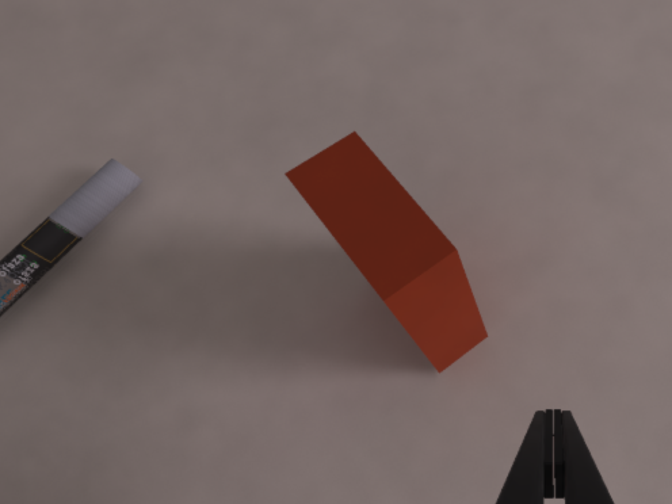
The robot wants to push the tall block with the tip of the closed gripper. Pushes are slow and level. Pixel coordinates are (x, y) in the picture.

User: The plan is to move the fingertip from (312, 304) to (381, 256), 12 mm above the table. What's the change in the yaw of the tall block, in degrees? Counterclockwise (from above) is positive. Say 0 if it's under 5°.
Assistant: -22
